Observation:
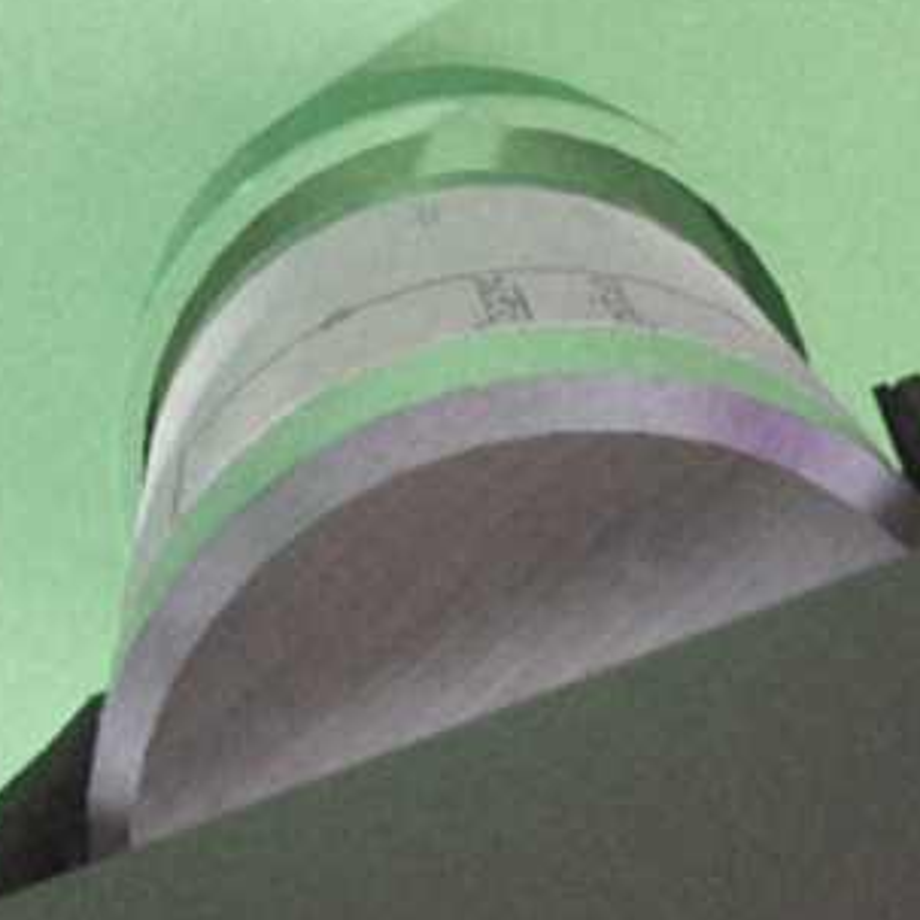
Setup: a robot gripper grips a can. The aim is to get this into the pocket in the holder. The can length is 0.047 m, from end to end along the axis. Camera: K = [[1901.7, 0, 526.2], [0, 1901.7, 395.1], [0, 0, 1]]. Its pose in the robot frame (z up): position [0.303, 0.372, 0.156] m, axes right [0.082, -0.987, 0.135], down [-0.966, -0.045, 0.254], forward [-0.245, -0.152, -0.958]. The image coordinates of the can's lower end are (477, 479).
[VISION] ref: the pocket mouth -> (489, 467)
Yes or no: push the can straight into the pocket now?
No. Tilt the can's back end 3 degrees toward the camera, pivoting on its leading end. Then slide it straight in.
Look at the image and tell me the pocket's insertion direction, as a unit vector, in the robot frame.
[0.00, 0.00, -1.00]
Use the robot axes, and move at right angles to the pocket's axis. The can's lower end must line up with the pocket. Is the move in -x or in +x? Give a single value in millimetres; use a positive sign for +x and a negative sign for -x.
0
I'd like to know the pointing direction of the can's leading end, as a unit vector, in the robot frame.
[0.06, -0.01, -1.00]
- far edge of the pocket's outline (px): (599, 754)
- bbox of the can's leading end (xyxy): [185, 196, 760, 737]
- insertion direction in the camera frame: [-0.14, -0.25, 0.96]
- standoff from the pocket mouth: 2 mm
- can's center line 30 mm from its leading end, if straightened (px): (539, 646)
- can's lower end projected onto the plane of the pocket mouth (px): (473, 469)
